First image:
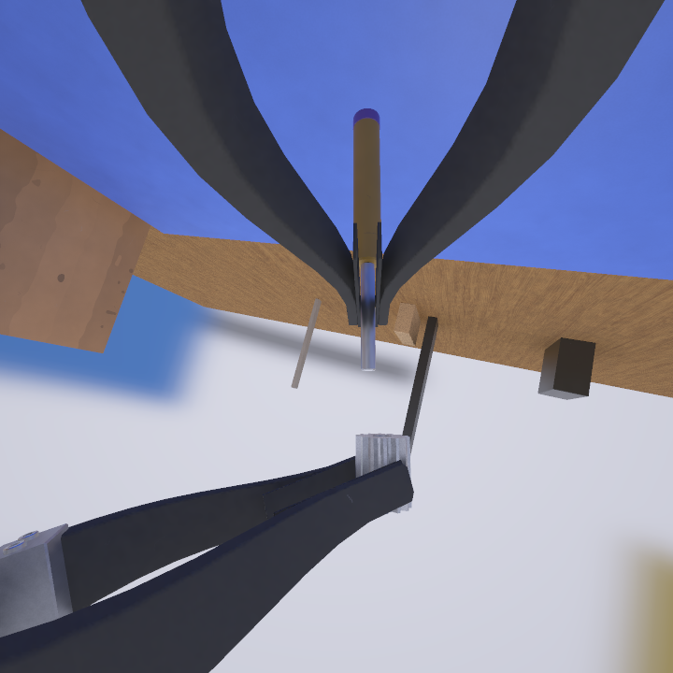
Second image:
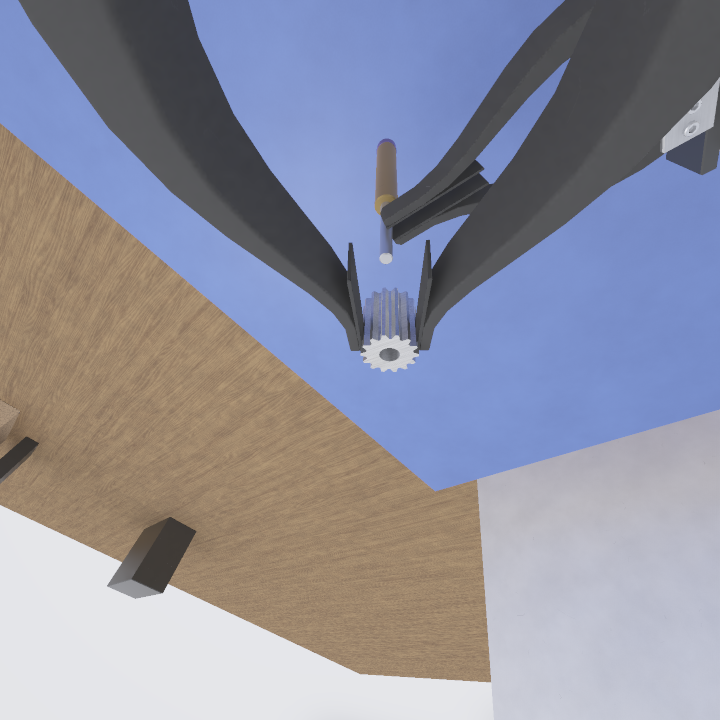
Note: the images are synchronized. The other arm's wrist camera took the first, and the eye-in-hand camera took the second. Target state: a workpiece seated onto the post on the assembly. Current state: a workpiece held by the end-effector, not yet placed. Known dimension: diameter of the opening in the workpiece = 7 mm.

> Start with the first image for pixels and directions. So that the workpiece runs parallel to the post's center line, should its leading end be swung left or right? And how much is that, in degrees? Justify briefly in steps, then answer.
Leading end at (382, 435)
10 mm back along its center line: (382, 464)
If it were straight, that would be at (382, 464)
The difference has a component of 0.0 px left
At about 2.83 px/mm, that's 0.0 / 2.83 = 0.0 mm
Its tail end leans asin(0.0 / 10) = 0° that way
Answer: 0 degrees
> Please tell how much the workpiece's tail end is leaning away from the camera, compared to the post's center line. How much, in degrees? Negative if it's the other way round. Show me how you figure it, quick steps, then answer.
If it were straight, the workpiece would be seen about 95° from end-on
It's seen about 95° from end-on
Its tail end leans 95 - 95 = 0°
Answer: 0
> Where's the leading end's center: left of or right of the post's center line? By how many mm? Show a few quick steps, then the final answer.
Leading end at (382, 435), post at (368, 370)
Gap along the axis ≈ 23.6 mm
Pushed straight on, it lands at (381, 370)
Its miss has a component of 12.7 px right
Scale that way ≈ 2.67 px/mm
Offset = 12.7 / 2.67 = 4.8 mm
Answer: 4.8 mm right
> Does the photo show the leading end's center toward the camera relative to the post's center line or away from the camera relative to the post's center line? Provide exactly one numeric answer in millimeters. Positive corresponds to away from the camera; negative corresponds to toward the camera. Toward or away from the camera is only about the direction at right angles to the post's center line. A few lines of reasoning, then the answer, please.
The first image: leading end at (382, 435), post at (368, 370)
The second image: leading end at (389, 307), post at (386, 259)
Let g be the gap along the axis, d the offset away from the first image's camera, and s the offset to the right in the first image
s ≈ 4.8 mm
In the first image it looks 23.6 mm out along the axis: 1.0 g + 0.1 d = 23.6
In the second image it looks 1.2 mm across the axis (right is positive): -0.87 d + 0.48 s = 1.2
Solving: g = 23.5 mm, d = 1.3 mm
Answer: 1.3
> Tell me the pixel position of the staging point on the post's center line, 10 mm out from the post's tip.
(368, 397)
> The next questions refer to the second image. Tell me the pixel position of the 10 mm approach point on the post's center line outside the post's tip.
(386, 274)
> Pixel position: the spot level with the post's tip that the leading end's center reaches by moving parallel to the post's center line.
(389, 268)
